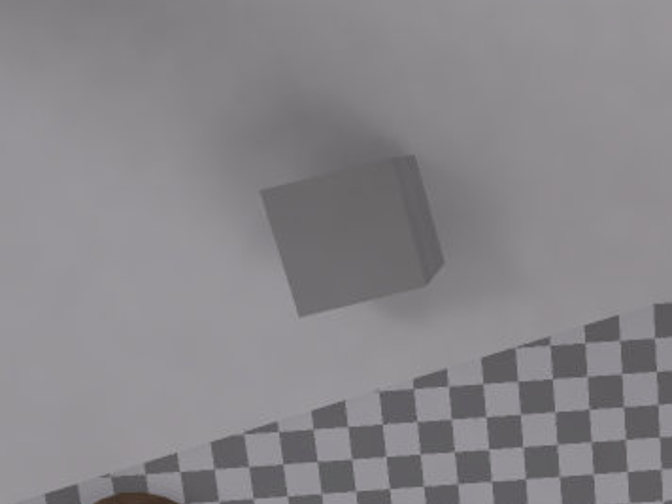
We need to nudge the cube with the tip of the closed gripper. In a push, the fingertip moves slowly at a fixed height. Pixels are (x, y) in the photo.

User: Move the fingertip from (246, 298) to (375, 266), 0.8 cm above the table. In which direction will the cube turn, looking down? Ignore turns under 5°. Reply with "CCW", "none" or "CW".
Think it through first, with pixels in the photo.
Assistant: In the photo, it goes mostly right.
The center of mass is at (361, 230). Projected to the push's height, it's at (371, 225).
The push's line passes below the center of mass.
Pushing right, below the center of mass, turns it counterclockwise.
Answer: CCW
